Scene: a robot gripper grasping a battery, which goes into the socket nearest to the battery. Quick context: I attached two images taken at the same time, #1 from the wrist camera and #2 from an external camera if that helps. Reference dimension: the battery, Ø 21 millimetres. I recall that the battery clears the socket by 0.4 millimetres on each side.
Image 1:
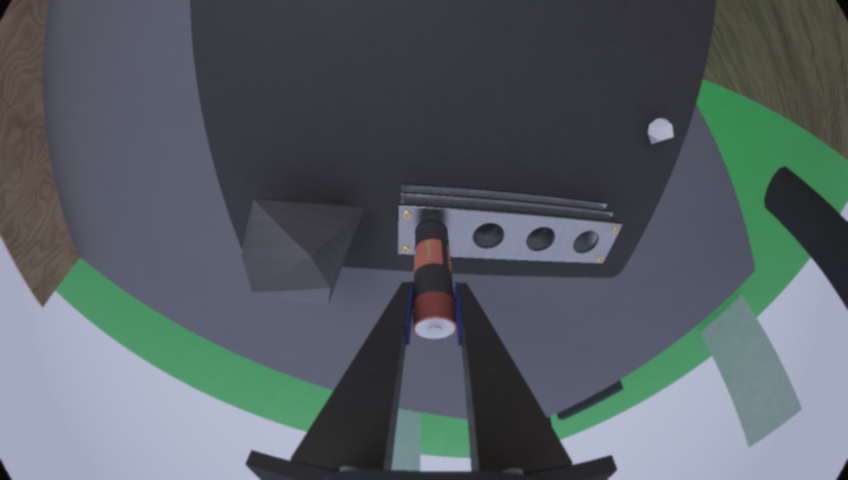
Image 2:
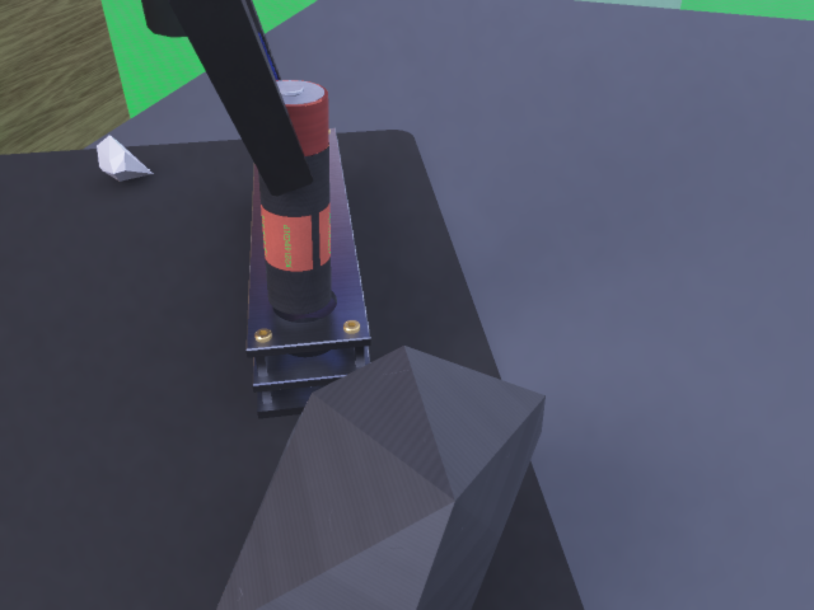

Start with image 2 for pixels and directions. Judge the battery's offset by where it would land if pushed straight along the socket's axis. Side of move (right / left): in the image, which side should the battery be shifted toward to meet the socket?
Right
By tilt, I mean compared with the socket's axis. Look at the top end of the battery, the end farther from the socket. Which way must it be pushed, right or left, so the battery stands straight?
Left
